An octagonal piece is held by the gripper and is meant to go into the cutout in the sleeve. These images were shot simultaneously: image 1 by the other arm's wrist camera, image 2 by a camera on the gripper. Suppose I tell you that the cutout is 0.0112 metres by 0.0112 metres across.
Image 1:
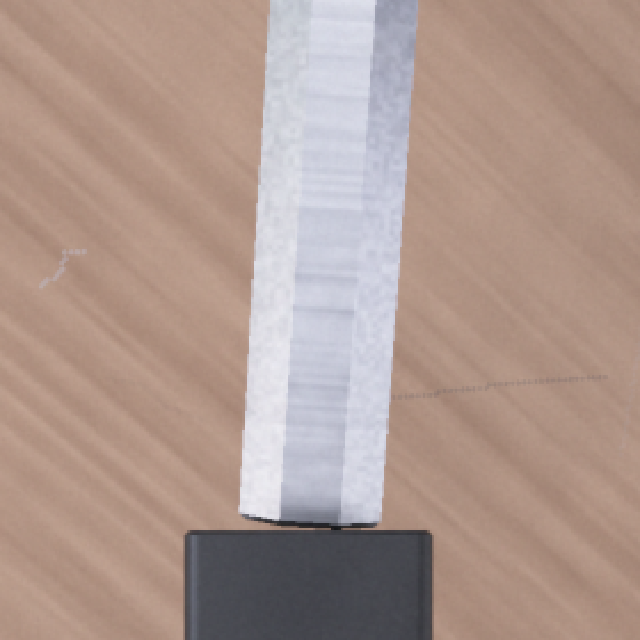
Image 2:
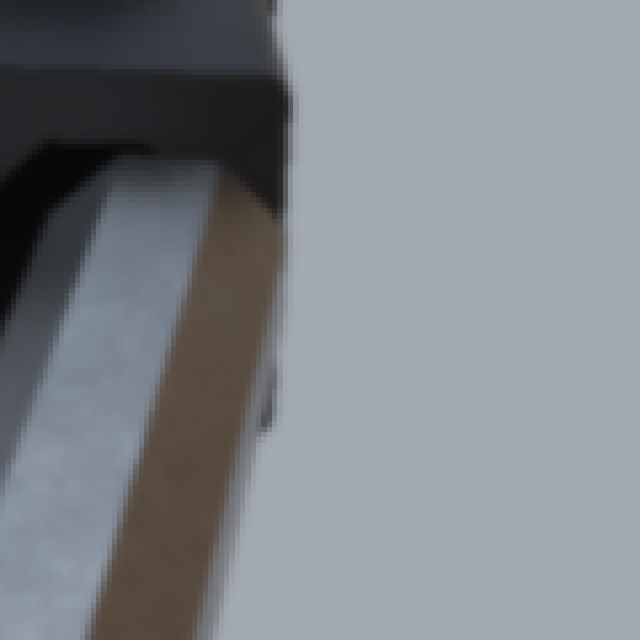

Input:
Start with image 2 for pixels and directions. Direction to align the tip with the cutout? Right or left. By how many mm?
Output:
left, 3.5 mm
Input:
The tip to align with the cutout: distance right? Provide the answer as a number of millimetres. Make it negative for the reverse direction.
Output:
-3.5
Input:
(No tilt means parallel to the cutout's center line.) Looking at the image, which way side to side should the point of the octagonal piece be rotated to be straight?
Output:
Left
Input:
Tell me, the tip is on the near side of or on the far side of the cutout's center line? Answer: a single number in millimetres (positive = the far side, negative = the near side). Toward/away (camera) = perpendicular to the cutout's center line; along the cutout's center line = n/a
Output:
0.5
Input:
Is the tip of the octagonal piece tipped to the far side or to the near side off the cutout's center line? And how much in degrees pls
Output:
near side, 2.7°
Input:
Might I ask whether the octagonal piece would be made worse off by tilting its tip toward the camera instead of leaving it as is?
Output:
Yes
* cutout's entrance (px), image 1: [309, 532]
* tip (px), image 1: [309, 520]
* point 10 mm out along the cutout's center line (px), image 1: [309, 401]
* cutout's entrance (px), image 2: [90, 256]
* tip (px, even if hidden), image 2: [168, 266]
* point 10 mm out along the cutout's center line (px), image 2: [95, 326]
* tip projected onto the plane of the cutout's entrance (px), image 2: [167, 259]
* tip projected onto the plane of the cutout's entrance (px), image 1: [309, 533]
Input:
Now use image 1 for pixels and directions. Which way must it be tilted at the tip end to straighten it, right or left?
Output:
right
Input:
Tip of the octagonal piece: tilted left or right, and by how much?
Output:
Left by 3.8°
